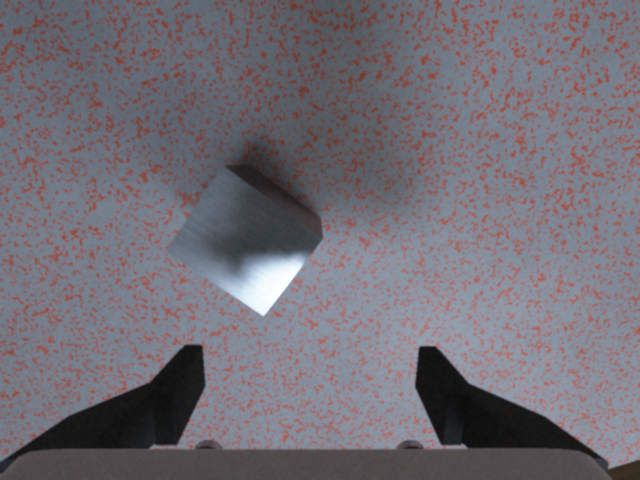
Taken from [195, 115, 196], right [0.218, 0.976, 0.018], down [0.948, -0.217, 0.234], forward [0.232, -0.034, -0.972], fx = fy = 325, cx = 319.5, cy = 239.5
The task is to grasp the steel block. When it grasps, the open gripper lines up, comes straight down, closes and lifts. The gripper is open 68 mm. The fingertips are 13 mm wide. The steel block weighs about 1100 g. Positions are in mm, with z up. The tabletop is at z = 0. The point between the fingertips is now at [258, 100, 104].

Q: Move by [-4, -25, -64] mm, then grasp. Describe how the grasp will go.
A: It slips out as the fingers close.

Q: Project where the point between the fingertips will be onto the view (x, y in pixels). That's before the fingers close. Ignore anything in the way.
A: [262, 292]

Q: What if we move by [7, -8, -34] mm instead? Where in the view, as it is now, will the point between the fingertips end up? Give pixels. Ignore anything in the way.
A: [296, 335]

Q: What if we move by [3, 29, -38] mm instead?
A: [379, 306]
